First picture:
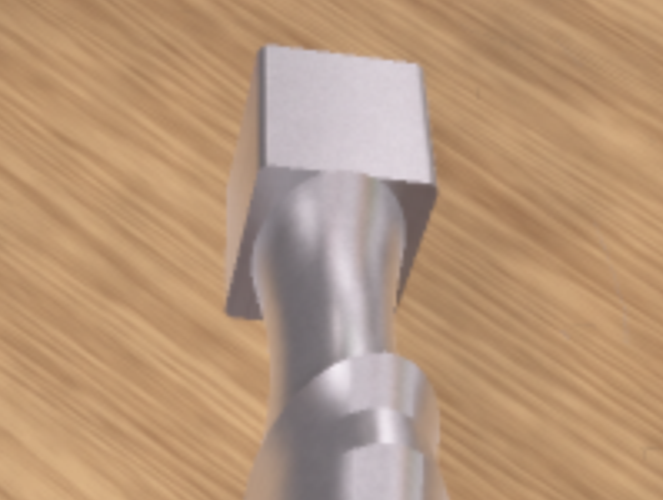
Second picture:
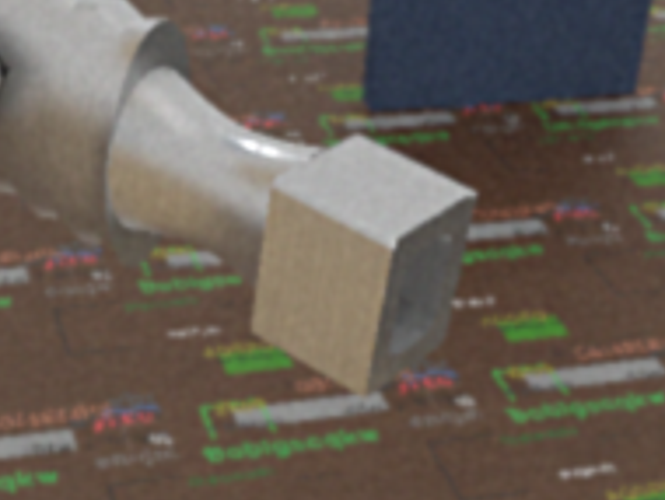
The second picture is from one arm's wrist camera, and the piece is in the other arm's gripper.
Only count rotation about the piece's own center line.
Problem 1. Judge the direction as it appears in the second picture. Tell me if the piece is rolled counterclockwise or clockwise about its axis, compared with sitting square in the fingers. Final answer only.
Counterclockwise
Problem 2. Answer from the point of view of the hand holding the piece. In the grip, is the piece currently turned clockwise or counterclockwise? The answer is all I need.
Clockwise
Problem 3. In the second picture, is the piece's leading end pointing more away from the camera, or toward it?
Toward
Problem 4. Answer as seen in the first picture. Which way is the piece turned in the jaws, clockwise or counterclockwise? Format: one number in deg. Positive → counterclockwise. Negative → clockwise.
-12
